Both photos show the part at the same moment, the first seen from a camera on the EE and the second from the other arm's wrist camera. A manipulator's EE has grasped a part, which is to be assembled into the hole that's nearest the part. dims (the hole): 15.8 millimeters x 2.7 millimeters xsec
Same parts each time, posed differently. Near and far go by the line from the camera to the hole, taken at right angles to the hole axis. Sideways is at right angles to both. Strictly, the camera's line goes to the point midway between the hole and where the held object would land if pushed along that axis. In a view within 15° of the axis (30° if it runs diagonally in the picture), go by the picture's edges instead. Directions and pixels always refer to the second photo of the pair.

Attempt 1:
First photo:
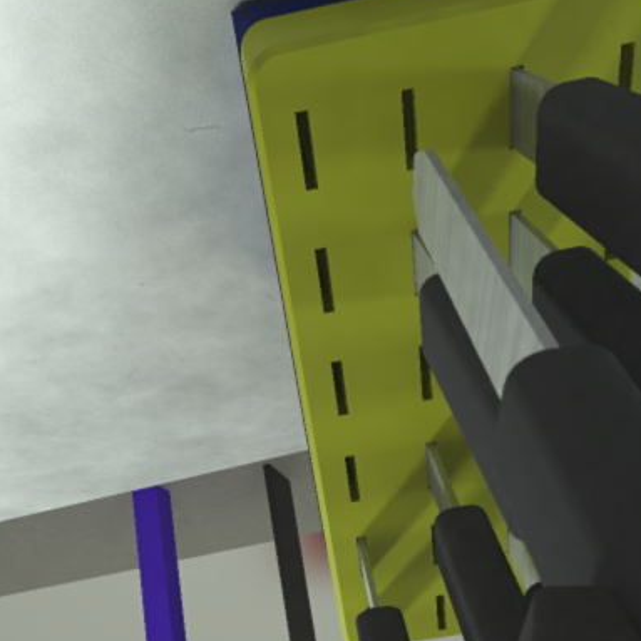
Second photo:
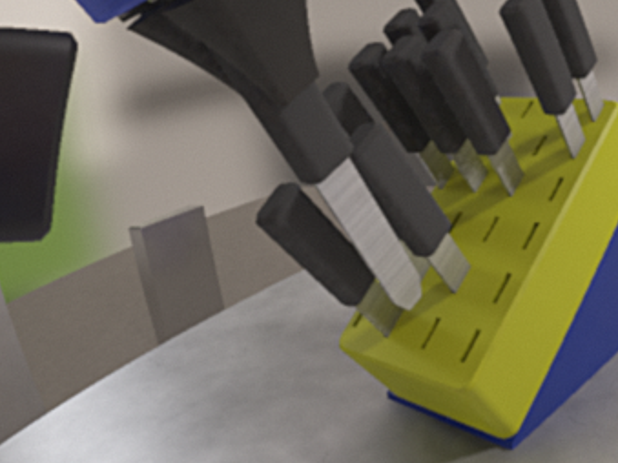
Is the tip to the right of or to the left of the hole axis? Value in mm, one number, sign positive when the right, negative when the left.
3.7
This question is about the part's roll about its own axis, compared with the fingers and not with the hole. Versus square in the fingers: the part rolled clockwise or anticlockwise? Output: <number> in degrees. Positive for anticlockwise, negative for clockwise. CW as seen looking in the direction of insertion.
5.3
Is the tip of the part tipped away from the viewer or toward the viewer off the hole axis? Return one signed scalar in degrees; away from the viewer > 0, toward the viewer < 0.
-3.1
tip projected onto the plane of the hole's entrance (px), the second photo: (439, 330)
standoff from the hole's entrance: 21.9 mm

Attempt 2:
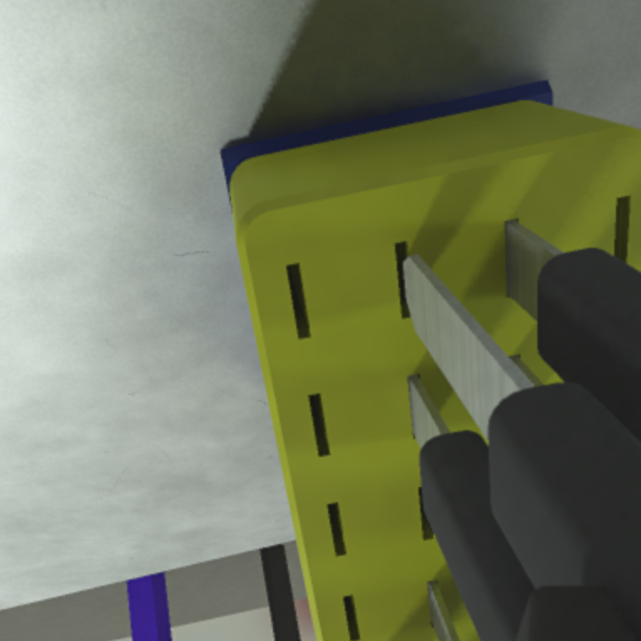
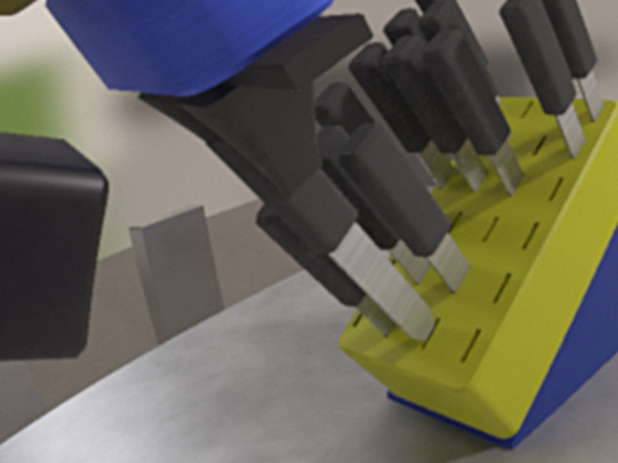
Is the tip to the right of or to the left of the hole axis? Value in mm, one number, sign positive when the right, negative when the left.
-0.1
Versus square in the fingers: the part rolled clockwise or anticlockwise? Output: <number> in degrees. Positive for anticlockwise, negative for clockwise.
10.9
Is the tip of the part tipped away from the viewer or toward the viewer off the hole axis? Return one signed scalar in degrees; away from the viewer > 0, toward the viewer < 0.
0.0
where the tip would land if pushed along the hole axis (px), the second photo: (429, 333)
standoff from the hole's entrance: 0.2 mm

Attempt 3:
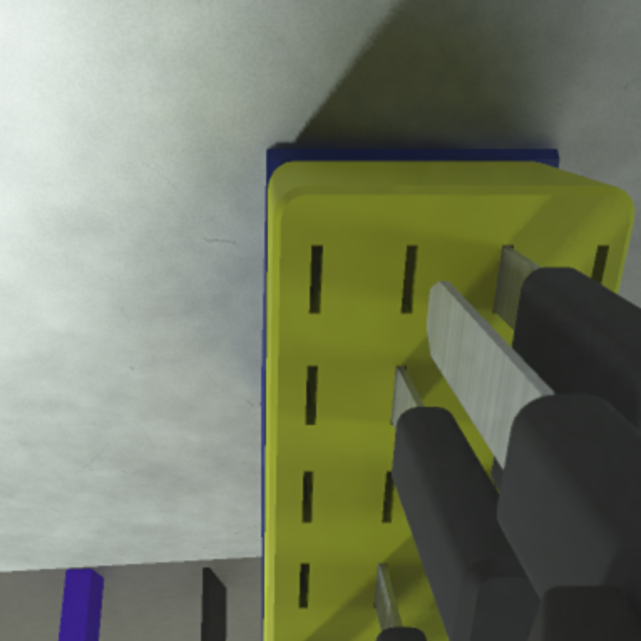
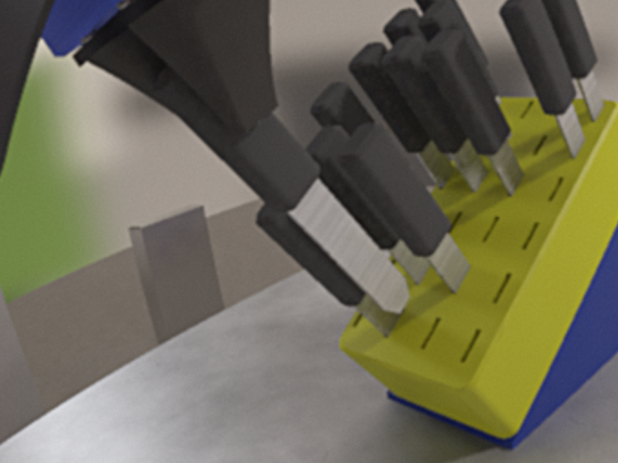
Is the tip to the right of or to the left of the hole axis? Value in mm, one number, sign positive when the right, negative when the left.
0.0
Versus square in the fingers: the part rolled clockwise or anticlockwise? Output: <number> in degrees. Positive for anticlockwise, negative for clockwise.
0.0
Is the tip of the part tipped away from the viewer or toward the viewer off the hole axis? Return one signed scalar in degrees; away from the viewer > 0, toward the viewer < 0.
0.0
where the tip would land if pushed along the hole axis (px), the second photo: (430, 333)
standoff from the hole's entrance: 22.5 mm

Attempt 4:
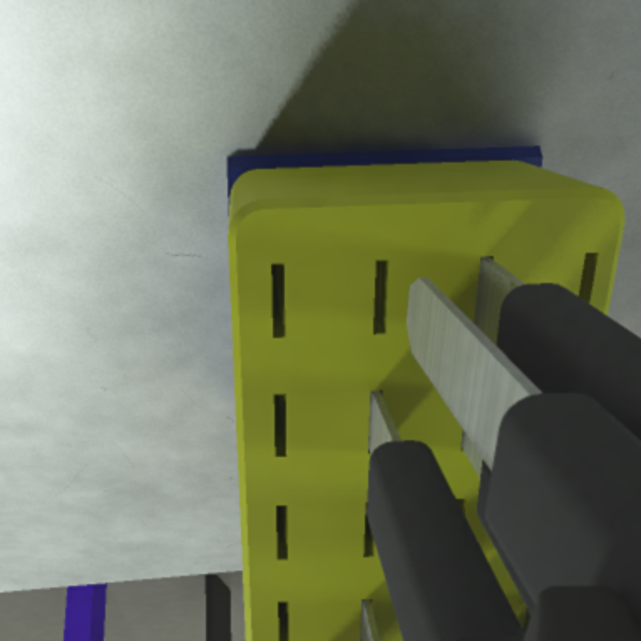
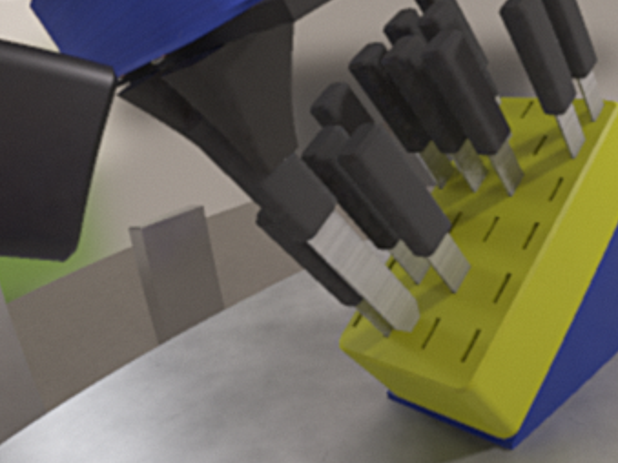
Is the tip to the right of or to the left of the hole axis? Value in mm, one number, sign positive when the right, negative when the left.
-2.1
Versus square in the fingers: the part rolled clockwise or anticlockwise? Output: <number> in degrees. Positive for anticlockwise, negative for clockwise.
0.0
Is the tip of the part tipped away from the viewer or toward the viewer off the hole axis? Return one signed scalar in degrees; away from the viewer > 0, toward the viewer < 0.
-1.3
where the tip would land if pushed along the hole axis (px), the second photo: (421, 331)
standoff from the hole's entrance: 5.9 mm
